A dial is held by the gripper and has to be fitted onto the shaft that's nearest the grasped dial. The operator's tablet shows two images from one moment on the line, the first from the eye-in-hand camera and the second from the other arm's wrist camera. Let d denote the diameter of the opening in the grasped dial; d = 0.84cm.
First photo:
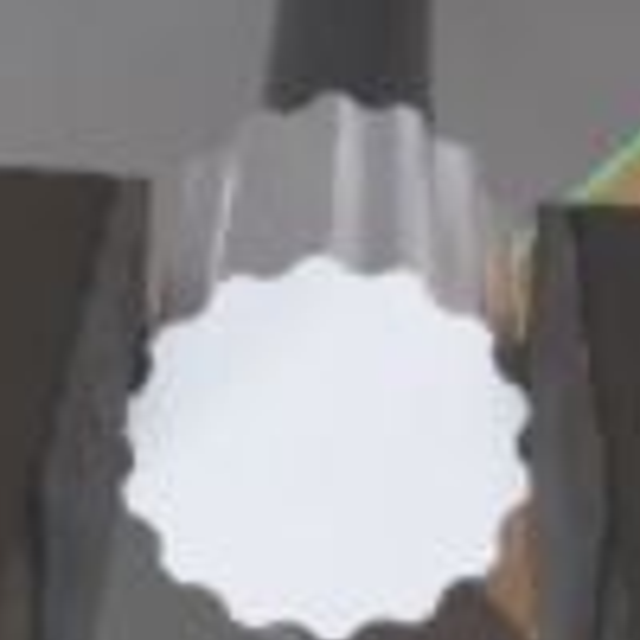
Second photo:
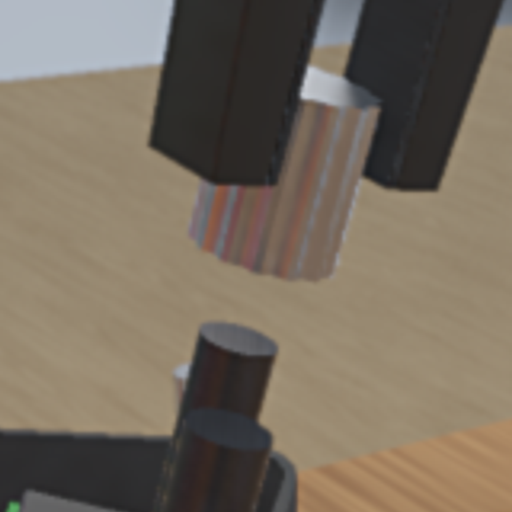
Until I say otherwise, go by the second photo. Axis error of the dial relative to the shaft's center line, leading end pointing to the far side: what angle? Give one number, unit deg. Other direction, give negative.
0
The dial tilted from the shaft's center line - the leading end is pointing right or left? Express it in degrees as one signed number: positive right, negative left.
0
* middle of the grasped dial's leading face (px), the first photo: (337, 263)
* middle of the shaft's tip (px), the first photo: (342, 181)
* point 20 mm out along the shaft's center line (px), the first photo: (330, 376)
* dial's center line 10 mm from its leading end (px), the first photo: (331, 367)
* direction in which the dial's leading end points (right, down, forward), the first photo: [0.01, -0.22, 0.97]
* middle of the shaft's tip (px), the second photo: (239, 338)
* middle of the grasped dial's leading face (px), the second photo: (261, 252)
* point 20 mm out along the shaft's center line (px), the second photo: (290, 145)
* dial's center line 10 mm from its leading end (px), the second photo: (287, 153)
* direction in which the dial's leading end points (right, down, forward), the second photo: [-0.29, 0.86, 0.43]
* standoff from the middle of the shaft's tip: 9.2 mm
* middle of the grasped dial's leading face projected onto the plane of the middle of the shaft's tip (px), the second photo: (239, 338)
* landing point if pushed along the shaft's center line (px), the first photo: (342, 181)
